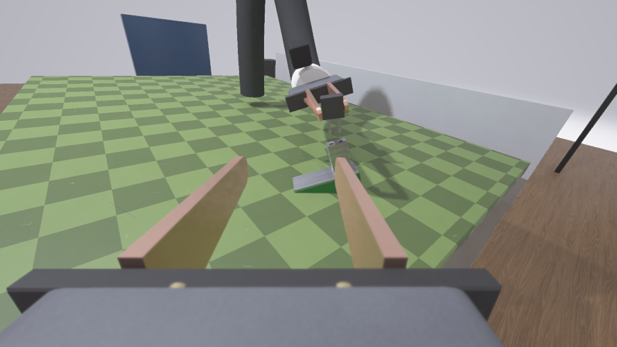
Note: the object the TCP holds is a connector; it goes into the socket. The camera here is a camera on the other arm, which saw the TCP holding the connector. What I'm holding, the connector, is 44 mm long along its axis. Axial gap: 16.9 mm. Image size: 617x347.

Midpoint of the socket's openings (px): (336, 142)
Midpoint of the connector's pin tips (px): (335, 132)
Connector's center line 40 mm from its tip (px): (331, 99)
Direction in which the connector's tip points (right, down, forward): [0.15, 0.85, 0.51]
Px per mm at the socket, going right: 0.8
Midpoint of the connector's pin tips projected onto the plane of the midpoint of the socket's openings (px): (337, 145)
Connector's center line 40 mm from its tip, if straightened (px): (328, 100)

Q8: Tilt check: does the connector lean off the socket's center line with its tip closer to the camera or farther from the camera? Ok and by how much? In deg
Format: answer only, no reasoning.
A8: Closer, 1°

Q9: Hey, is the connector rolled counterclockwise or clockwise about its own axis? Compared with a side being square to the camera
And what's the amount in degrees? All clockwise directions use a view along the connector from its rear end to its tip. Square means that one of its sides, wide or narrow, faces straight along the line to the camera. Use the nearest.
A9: Unclear from this view: somewhere between 11° clockwise and 25° counterclockwise. A closer look or another angle would help.

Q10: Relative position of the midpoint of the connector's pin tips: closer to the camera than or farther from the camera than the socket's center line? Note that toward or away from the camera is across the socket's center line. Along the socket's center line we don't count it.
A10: Closer

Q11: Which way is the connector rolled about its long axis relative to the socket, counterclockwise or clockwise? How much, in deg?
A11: Hard to tell from this view: somewhere between 16° clockwise and 20° counterclockwise. I'd look again from closer, or from another side.

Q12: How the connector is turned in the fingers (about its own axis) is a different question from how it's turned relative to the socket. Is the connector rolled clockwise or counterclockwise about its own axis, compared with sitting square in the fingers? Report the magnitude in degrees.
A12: Can't tell exactly from this view: somewhere between 40° clockwise and 4° clockwise. A closer look or another angle would help.
